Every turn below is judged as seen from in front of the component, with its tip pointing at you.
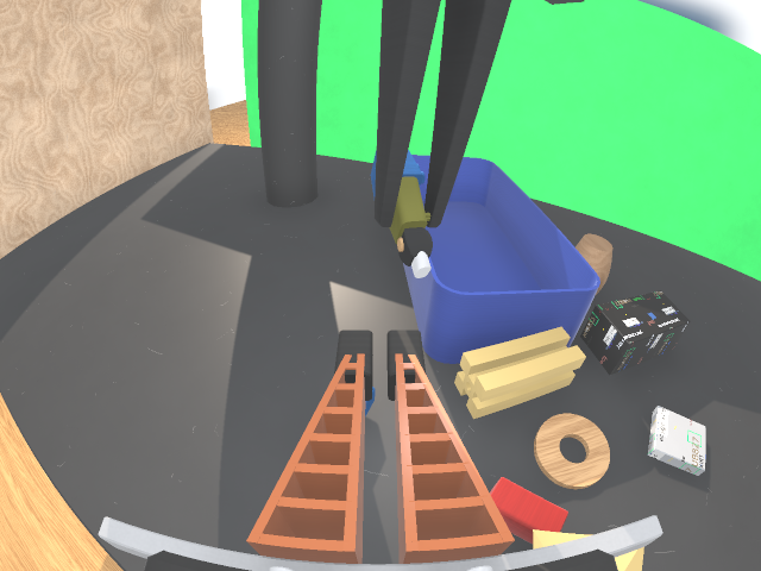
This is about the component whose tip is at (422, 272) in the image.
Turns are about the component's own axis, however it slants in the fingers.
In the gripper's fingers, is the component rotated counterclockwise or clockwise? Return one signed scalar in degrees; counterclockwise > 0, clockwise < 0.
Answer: 9
